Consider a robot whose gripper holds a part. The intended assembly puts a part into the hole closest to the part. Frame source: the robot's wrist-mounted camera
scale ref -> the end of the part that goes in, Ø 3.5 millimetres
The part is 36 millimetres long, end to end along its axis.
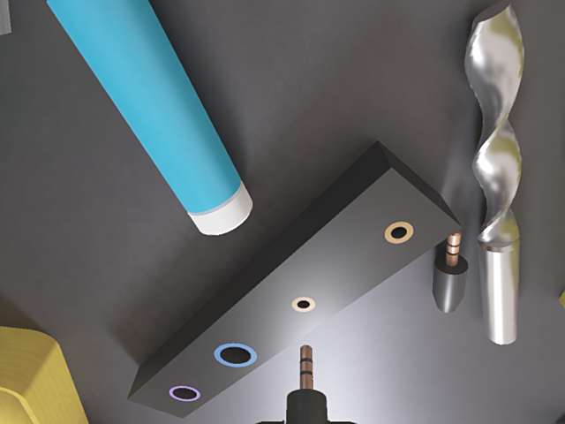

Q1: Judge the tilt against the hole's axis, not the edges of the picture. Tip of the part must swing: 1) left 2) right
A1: 1
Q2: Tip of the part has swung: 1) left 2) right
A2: 2
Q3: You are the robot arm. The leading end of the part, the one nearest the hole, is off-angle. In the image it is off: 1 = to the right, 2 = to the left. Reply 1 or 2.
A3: 1
